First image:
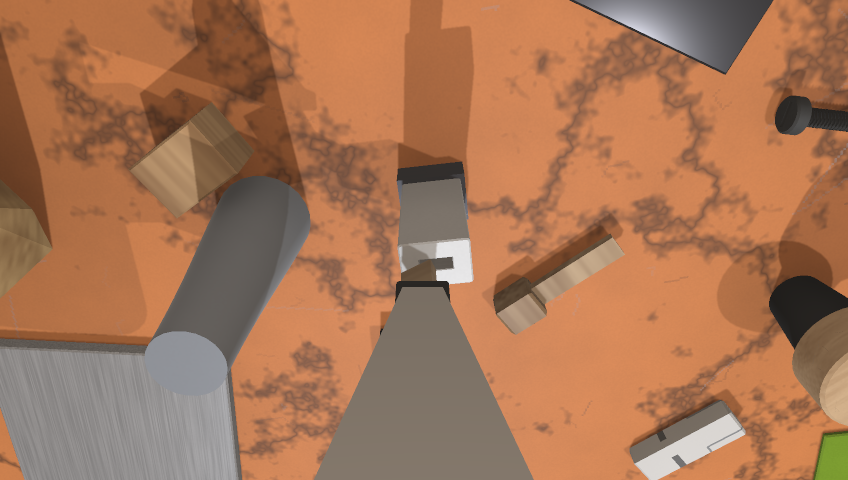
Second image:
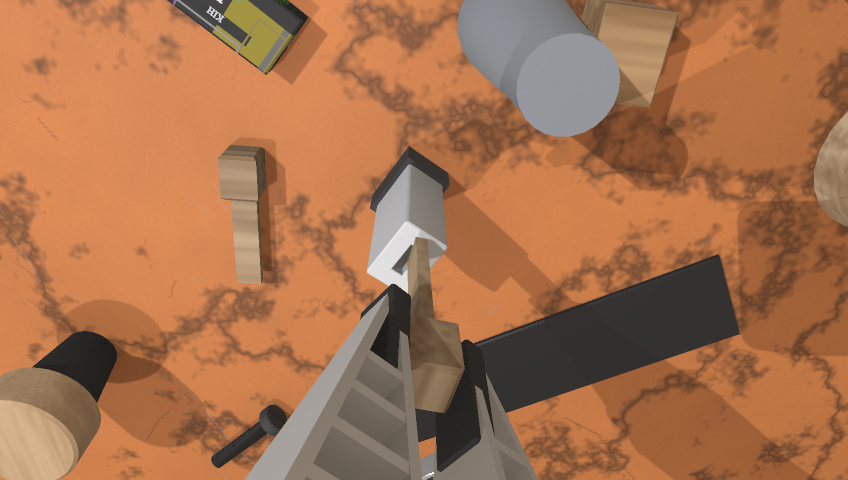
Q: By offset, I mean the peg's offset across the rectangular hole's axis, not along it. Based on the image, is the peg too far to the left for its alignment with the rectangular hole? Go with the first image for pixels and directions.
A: Yes

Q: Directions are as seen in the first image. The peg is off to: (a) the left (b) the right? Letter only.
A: a

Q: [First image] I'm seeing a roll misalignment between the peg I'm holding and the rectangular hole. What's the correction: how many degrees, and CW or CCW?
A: 21° CW

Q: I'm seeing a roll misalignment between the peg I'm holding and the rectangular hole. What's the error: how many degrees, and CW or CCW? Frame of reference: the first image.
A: 21° CCW

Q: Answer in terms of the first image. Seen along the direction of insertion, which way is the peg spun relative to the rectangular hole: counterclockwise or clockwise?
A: It's spun counterclockwise.

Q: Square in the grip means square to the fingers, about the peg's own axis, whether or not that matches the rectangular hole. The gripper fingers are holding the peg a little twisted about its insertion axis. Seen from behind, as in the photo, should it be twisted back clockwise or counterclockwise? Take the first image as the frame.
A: Clockwise

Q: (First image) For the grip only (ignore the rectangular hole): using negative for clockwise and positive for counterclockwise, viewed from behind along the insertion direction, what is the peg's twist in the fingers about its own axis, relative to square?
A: 27°

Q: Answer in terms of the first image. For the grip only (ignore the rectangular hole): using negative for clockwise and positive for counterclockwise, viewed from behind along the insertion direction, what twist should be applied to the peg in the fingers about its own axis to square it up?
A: -27°
